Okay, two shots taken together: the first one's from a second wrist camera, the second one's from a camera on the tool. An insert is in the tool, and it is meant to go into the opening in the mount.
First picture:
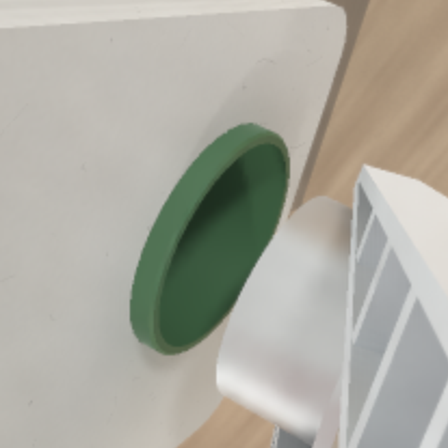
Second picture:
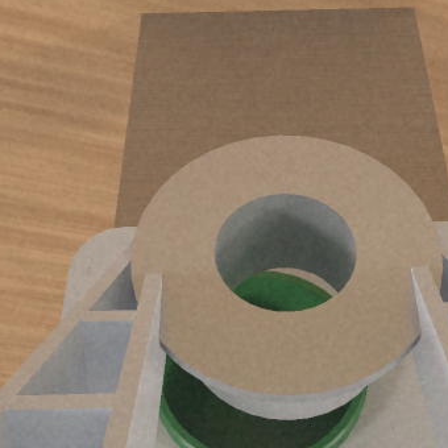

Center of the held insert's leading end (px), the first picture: [279, 296]
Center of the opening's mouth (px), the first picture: [227, 246]
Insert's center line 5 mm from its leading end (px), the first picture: [311, 313]
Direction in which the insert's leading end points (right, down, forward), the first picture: [-0.86, -0.41, 0.32]
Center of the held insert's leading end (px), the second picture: [284, 321]
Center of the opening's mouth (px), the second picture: [258, 360]
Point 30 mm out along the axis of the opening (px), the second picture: [253, 243]
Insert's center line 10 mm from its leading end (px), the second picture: [285, 282]
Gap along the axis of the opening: 8.5 mm
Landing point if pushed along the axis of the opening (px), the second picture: [284, 350]
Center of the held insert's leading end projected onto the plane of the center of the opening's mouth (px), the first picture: [225, 267]
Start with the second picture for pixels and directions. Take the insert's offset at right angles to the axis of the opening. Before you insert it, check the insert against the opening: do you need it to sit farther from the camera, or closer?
Closer
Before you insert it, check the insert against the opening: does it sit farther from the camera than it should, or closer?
Farther
